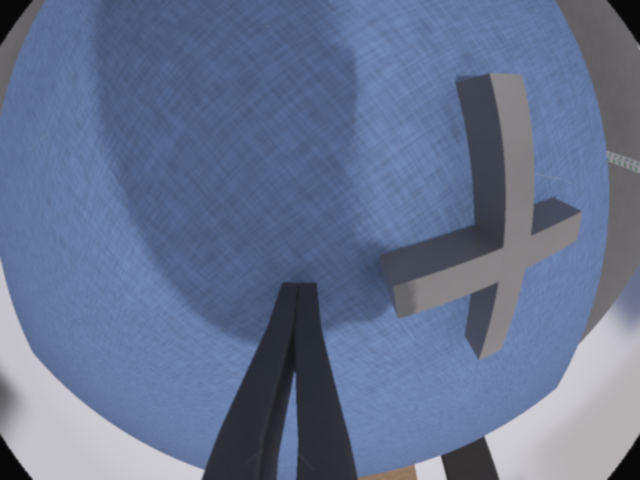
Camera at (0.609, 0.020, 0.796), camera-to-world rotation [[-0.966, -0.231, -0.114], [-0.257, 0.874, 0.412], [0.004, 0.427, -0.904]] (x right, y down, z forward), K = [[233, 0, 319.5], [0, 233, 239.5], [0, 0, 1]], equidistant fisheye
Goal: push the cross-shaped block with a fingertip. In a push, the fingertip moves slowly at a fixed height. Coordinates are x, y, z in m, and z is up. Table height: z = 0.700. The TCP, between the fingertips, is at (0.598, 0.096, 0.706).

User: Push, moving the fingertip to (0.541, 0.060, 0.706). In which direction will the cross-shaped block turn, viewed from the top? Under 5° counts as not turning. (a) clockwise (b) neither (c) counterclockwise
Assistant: b

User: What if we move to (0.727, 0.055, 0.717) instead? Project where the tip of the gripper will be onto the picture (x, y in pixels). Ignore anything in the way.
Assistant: (81, 181)

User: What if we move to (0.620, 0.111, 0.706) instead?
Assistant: (255, 311)

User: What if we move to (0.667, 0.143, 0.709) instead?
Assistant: (181, 329)
